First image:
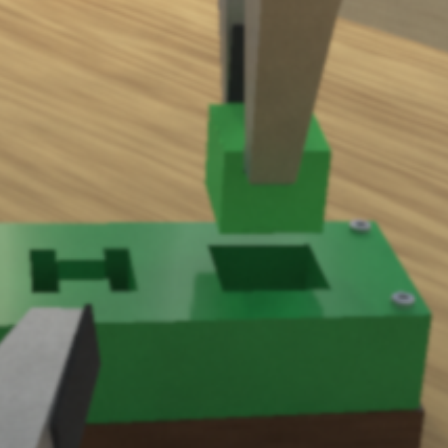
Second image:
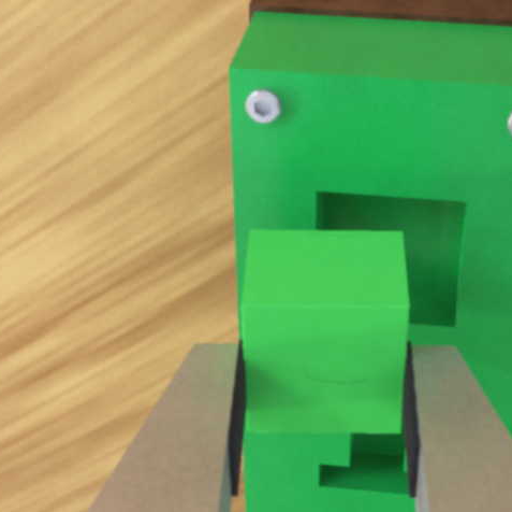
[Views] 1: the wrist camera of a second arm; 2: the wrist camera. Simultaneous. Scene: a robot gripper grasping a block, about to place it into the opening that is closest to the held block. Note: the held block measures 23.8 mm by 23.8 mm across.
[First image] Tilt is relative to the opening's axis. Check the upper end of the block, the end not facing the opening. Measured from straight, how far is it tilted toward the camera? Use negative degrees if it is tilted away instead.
6°
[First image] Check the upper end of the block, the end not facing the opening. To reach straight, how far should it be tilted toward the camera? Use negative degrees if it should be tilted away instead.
-6°
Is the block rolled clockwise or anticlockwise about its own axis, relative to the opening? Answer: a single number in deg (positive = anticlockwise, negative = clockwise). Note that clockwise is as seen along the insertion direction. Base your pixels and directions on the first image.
0
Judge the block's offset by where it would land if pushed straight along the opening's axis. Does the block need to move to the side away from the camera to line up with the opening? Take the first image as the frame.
No
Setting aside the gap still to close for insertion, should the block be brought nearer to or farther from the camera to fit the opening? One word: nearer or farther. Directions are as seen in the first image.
nearer
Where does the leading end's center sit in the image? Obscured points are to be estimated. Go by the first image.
x=262, y=208
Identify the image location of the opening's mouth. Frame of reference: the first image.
x=268, y=267
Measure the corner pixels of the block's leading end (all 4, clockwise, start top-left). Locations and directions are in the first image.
x=204, y=184, x=302, y=183, x=322, y=233, x=219, y=235
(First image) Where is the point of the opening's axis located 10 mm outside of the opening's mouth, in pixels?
x=270, y=227
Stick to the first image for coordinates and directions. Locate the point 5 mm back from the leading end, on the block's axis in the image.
x=264, y=189
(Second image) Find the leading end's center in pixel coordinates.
x=325, y=293
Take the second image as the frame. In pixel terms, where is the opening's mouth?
x=387, y=261
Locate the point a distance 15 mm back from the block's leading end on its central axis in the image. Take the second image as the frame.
x=324, y=348
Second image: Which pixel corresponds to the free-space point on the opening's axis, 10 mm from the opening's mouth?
x=383, y=294
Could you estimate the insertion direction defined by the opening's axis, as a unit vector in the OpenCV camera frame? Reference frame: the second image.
[0.12, -0.61, 0.79]
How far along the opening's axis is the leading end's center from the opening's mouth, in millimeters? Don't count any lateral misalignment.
10.7 mm
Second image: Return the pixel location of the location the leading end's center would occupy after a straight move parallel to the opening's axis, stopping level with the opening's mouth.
x=332, y=258
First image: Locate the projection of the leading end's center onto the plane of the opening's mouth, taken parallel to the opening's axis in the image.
x=259, y=250
